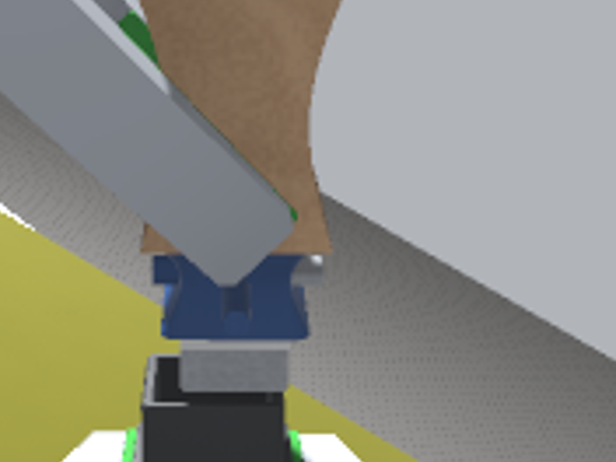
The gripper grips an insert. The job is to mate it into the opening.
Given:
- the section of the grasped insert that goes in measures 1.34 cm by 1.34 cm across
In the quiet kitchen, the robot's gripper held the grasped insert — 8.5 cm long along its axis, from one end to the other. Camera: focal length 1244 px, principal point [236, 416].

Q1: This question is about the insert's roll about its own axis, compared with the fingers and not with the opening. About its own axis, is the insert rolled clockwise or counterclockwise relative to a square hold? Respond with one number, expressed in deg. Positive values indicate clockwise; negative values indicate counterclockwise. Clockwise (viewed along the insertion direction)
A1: 0

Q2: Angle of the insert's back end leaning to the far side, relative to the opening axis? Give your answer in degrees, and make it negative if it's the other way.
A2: -6
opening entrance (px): [213, 378]
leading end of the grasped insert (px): [233, 368]
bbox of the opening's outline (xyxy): [153, 357, 272, 402]
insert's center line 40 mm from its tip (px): [237, 57]
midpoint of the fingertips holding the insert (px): [260, 224]
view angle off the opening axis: 67°
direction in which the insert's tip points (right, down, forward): [-0.01, 0.86, 0.50]
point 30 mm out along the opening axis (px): [214, 149]
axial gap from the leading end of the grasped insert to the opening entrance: 1.5 mm
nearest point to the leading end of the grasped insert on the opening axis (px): [213, 368]
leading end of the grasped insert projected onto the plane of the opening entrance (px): [233, 378]
